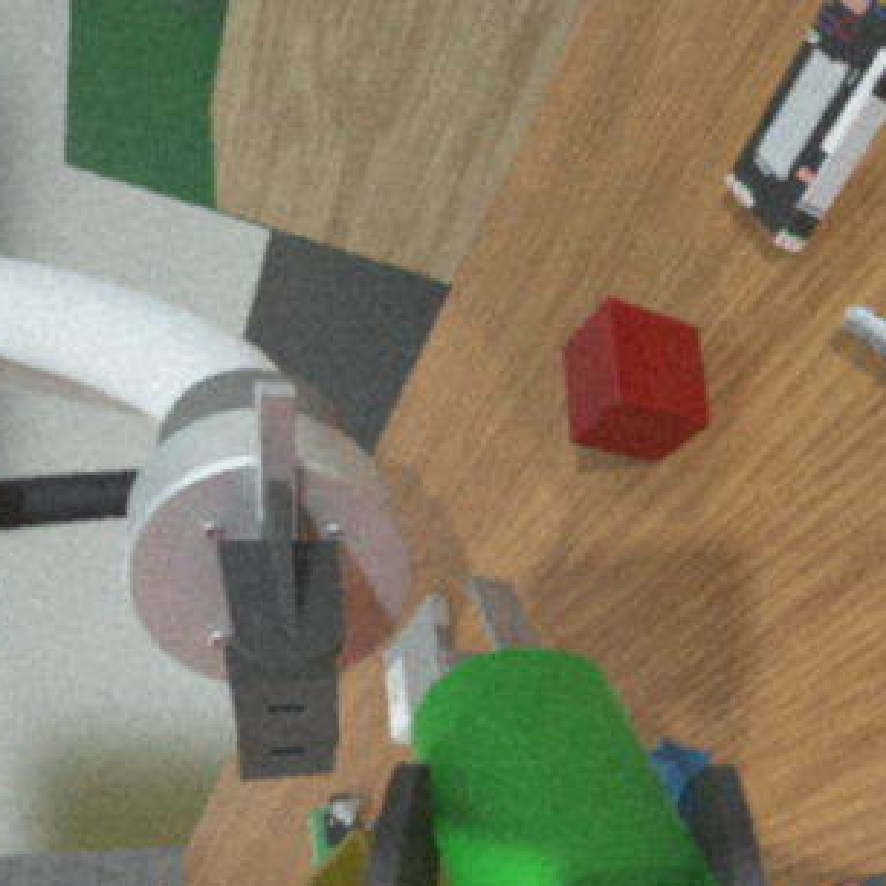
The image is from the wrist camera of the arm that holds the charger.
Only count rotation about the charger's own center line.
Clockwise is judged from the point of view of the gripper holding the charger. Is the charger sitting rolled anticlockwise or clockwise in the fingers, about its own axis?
Clockwise

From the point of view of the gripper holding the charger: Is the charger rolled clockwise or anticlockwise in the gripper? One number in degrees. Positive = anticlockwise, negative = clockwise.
-23

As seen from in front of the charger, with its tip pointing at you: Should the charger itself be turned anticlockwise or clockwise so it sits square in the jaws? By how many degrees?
23 degrees clockwise
